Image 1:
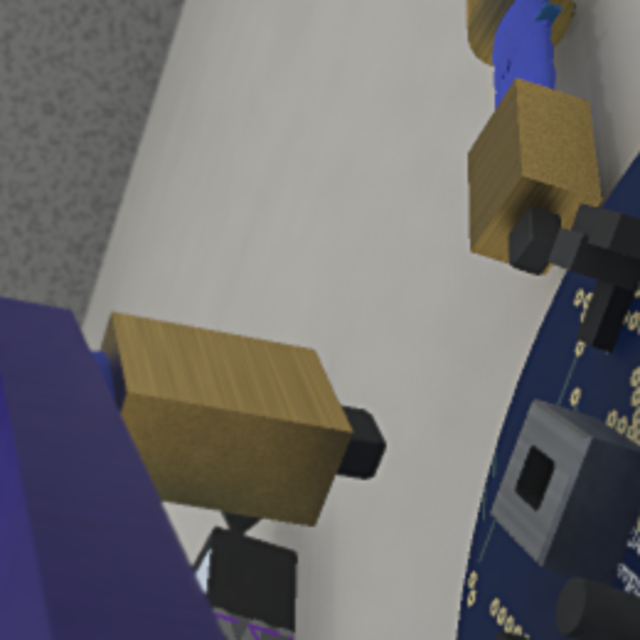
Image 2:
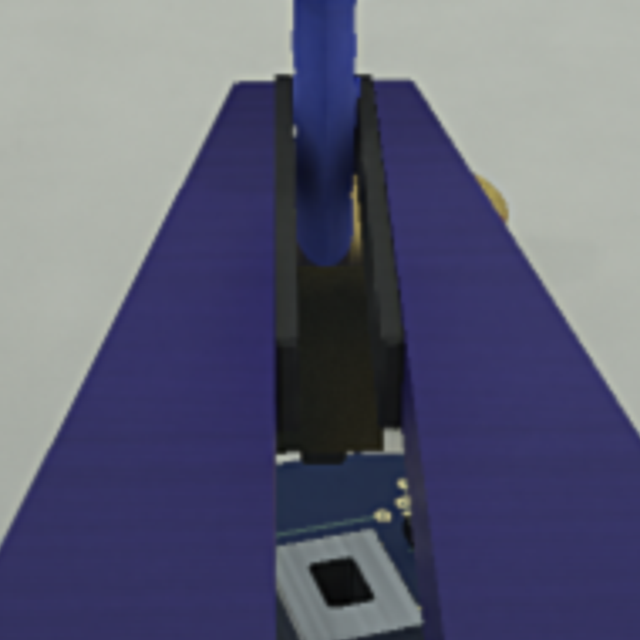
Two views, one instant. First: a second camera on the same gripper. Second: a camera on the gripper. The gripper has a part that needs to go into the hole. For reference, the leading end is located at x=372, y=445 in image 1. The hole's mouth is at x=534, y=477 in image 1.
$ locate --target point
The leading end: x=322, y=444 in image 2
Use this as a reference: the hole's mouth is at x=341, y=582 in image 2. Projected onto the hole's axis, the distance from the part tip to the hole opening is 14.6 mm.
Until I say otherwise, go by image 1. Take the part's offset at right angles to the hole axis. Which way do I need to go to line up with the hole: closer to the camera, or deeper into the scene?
Closer to the camera.
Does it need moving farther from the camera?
No.
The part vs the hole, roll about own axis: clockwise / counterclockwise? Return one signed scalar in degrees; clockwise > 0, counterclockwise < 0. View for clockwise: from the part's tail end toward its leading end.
17
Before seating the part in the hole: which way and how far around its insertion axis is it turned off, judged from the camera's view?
clockwise 17°
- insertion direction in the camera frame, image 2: [-0.06, 0.95, 0.29]
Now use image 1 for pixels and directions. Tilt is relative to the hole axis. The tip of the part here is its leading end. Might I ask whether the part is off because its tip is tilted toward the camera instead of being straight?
No
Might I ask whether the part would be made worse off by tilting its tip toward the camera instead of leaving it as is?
No
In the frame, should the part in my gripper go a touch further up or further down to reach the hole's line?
up
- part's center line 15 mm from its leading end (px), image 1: x=221, y=418
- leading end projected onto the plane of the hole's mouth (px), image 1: x=519, y=492
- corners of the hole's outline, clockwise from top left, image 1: x=531, y=443, x=557, y=463, x=537, y=513, x=513, y=491
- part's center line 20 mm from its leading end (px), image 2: x=323, y=274
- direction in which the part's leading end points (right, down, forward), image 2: [-0.01, 0.89, 0.45]
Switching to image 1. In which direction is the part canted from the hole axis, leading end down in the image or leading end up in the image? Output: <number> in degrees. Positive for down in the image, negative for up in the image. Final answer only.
-7
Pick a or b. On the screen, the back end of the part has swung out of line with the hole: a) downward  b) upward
a
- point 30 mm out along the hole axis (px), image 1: x=227, y=380
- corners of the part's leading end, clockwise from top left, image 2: x=302, y=424, x=340, y=424, x=343, y=464, x=303, y=465
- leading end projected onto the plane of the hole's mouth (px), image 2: x=314, y=573
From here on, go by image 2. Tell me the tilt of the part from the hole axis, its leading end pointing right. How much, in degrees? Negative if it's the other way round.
2
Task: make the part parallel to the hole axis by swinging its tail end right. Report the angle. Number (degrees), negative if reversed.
2
